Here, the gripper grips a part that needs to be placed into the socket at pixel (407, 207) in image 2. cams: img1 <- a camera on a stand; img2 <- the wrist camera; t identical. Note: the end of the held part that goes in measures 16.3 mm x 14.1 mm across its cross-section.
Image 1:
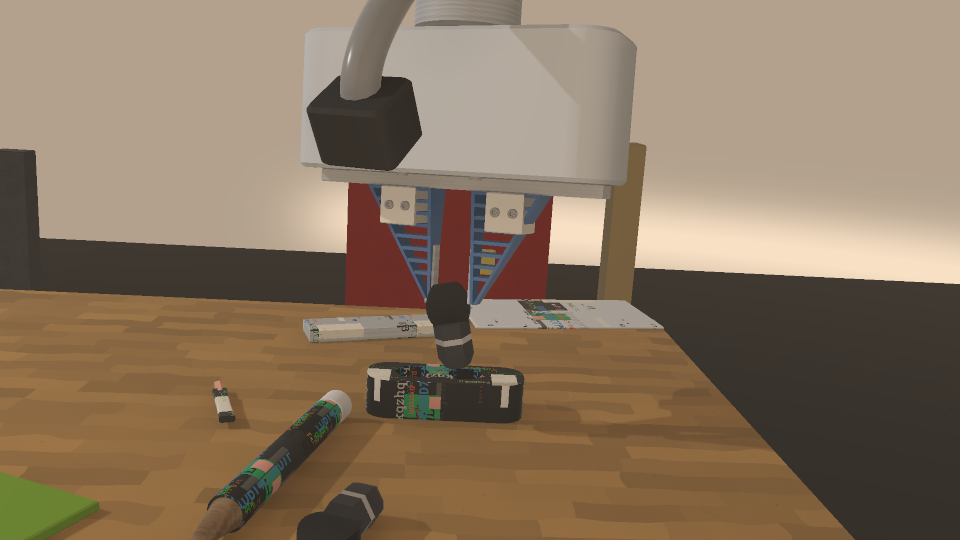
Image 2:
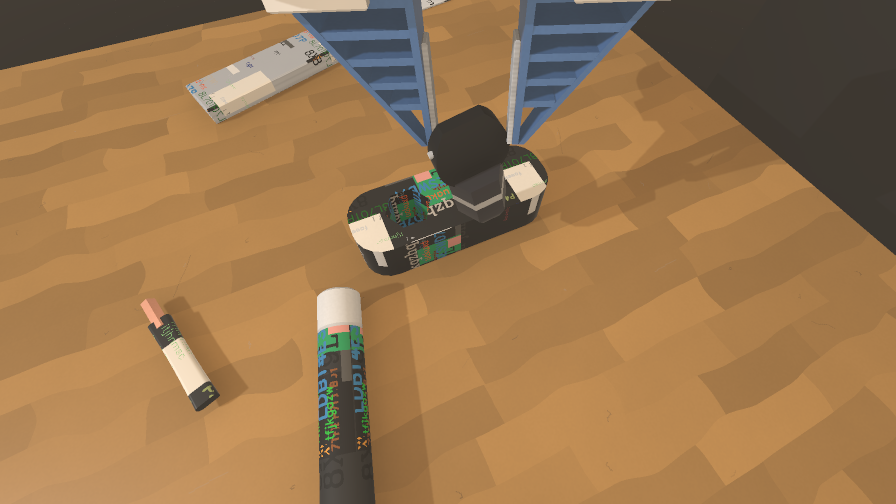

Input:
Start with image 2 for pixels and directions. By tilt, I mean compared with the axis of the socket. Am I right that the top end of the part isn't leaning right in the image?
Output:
Yes

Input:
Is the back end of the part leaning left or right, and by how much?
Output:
Left, 12°

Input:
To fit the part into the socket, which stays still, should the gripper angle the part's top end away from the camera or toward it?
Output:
Angle the top end 2 degrees away from the camera.

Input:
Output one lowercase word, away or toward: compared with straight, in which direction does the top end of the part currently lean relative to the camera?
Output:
toward

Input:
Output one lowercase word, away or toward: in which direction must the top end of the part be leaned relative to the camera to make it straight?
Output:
away

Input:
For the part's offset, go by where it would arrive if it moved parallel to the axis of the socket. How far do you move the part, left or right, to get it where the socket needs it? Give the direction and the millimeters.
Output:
25.5 mm left

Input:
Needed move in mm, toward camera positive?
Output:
-9.0 mm
